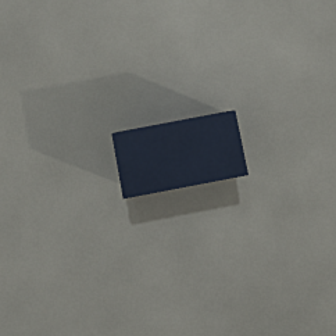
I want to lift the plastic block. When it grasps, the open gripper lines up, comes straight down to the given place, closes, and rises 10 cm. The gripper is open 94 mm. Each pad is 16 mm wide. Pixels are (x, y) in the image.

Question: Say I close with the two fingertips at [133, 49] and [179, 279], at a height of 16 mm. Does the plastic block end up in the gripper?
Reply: Yes.
